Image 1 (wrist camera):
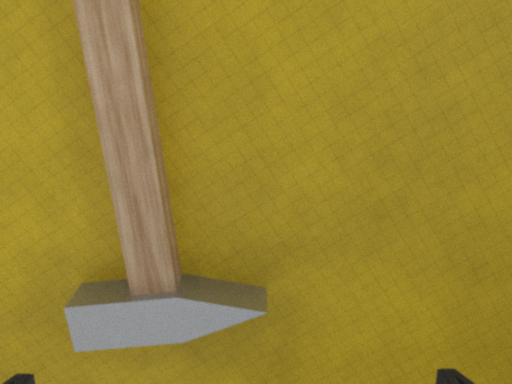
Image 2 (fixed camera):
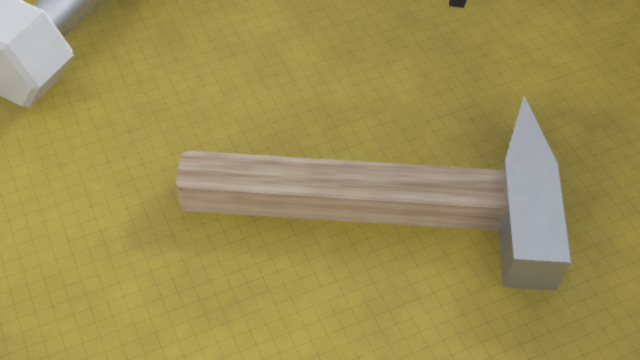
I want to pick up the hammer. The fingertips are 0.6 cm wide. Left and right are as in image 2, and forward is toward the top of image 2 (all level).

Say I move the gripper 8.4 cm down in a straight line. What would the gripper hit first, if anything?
Nothing
